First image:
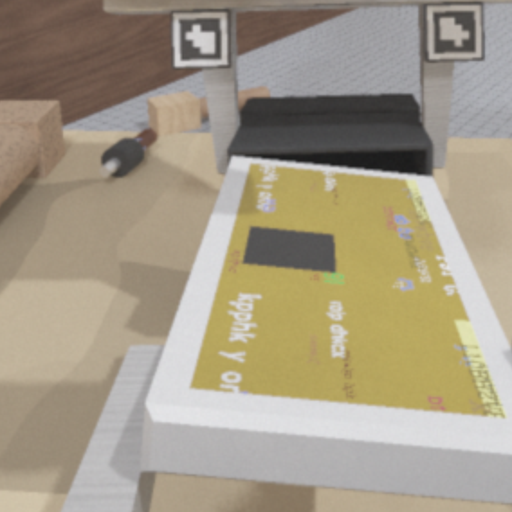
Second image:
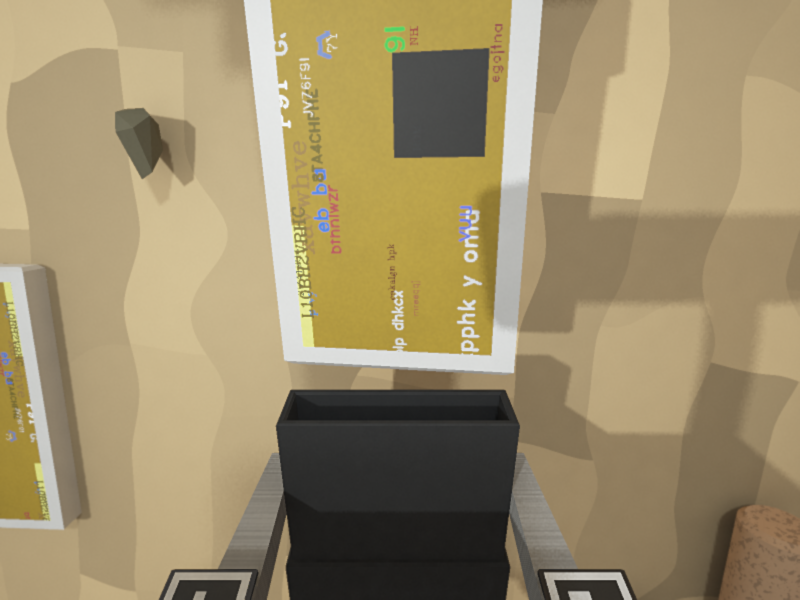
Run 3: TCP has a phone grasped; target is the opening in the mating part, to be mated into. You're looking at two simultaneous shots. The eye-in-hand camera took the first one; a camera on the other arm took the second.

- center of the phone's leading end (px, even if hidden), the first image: (330, 183)
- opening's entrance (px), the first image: (330, 171)
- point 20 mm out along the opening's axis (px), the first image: (330, 194)
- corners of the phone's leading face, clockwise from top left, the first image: (237, 160), (425, 180), (422, 205), (235, 186)
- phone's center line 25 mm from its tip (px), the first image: (332, 220)
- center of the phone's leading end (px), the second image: (398, 361)
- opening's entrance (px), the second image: (397, 405)
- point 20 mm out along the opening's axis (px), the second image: (397, 329)
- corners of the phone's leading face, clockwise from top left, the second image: (303, 350), (503, 360), (506, 375), (293, 363)
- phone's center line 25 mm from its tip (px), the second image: (396, 253)
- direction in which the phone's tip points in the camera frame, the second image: [0.02, 0.95, 0.32]
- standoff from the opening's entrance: 12 mm
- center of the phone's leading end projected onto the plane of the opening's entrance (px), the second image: (398, 406)
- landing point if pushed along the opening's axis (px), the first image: (330, 170)
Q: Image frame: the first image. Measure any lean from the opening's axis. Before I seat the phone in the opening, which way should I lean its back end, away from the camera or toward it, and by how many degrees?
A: Toward the camera, by 3 degrees.
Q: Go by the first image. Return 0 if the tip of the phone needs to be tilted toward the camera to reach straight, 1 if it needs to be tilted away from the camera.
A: 1
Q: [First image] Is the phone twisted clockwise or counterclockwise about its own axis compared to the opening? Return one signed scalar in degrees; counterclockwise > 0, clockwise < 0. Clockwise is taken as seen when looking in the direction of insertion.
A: -8
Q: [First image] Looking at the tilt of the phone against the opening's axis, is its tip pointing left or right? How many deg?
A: 1° left
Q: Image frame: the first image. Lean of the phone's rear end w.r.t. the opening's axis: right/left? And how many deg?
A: 1° right
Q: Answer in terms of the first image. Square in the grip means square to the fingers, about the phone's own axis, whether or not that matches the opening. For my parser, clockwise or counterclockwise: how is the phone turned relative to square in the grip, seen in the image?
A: clockwise
